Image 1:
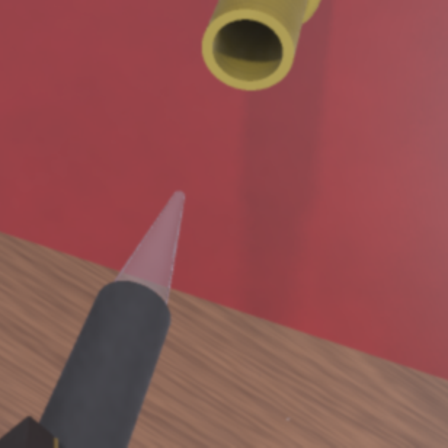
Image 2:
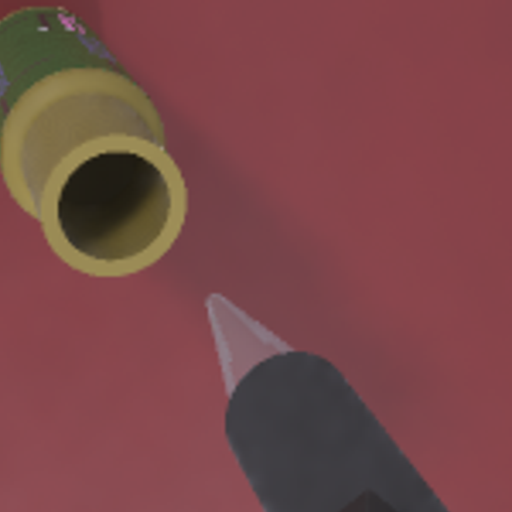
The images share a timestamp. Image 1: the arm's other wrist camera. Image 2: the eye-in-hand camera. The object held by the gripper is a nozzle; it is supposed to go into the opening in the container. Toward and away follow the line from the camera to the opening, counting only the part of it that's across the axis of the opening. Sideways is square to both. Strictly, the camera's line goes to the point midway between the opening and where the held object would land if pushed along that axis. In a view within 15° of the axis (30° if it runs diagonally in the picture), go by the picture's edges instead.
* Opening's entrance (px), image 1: x=247, y=50
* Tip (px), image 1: x=179, y=195
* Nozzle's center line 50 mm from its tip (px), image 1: x=112, y=362
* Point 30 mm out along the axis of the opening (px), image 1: x=227, y=108
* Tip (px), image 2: x=215, y=301
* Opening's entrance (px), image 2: x=114, y=206
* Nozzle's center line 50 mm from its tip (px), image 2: x=322, y=465
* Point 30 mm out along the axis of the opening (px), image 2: x=142, y=257
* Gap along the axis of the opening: 62.6 mm
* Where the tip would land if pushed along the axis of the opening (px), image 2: x=140, y=184
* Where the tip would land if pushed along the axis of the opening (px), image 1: x=229, y=58

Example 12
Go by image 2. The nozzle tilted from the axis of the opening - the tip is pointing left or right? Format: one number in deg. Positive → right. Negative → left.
0

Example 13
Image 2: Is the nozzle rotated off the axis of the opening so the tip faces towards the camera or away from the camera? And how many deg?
Towards, 1°

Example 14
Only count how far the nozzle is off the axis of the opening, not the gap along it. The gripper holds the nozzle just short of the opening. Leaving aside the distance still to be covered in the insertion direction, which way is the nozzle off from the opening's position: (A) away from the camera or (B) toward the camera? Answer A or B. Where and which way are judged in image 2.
B

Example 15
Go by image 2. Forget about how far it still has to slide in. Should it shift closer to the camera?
No

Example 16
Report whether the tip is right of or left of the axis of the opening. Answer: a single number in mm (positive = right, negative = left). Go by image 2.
5.5

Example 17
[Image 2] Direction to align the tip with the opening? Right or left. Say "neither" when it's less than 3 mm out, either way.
Left

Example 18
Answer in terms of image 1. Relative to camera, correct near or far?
Near

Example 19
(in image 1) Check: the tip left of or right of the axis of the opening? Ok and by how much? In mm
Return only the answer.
Left, 3.8 mm

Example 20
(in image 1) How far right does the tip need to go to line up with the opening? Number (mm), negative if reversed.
3.8
